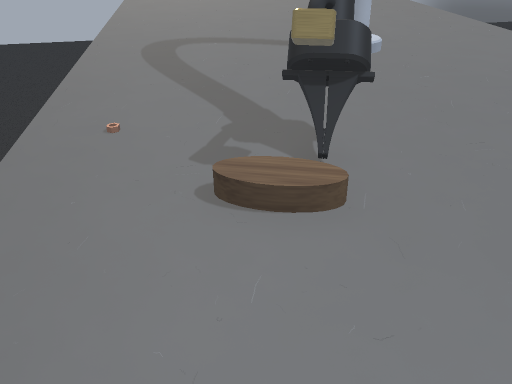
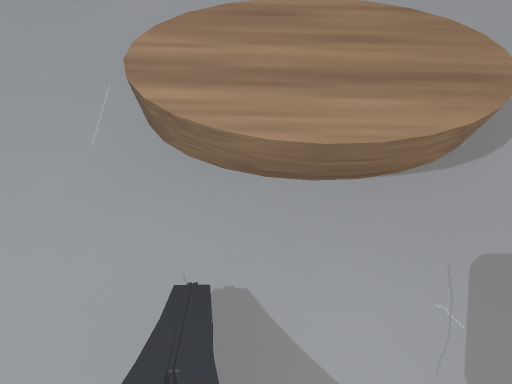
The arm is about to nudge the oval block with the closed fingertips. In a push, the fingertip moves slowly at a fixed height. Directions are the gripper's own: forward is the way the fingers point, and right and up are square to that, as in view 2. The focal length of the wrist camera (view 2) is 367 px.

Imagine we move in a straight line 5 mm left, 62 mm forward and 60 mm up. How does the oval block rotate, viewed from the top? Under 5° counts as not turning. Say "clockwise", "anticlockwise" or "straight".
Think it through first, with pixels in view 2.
The push goes from (194, 301) to (192, 39).
In view 2, it goes mostly up.
The center of mass is at (314, 90). Projected to the push's height, it's at (312, 98).
The push's line passes left of the center of mass.
Pushing up, left of the center of mass, turns it clockwise.
Answer: clockwise
